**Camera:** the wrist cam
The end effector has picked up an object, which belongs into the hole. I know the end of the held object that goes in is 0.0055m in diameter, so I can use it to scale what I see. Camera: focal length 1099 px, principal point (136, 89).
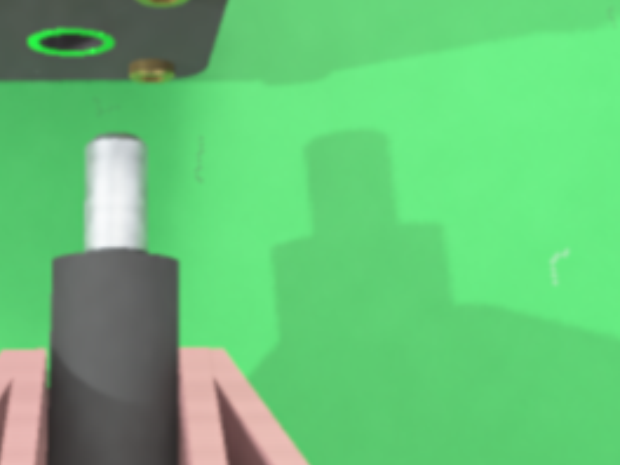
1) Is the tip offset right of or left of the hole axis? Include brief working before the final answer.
Tip at (117, 138), hole at (71, 42)
Gap along the axis ≈ 8.6 mm
Pushed straight in, it lands at (116, 46)
Its miss has a component of 45.8 px right
Scale that way ≈ 11.04 px/mm
Offset = 45.8 / 11.04 = 4.1 mm
Answer: right
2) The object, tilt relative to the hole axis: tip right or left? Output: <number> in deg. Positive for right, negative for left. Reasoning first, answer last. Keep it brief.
Tip at (117, 138)
20 mm back along its center line: (114, 369)
If it were straight, that would be at (118, 369)
The difference has a component of 4.3 px left
At about 11.89 px/mm, that's 4.3 / 11.89 = 0.4 mm
Its back end leans asin(0.4 / 20) = 1° that way, so its tip points right
Answer: 1
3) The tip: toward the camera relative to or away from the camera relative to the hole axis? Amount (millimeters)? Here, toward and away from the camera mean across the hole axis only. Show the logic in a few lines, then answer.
Tip at (117, 138), hole at (71, 42)
Gap along the axis ≈ 8.6 mm
Pushed straight in, it lands at (116, 46)
Its miss has a component of 3.6 px away from the camera
Scale that way ≈ 3.22 px/mm
Offset = 3.6 / 3.22 = 1.1 mm
Answer: 1.1 mm away
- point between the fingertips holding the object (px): (113, 400)
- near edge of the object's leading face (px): (117, 132)
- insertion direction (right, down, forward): [-0.01, -0.97, 0.25]
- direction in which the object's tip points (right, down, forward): [0.01, -0.95, 0.30]
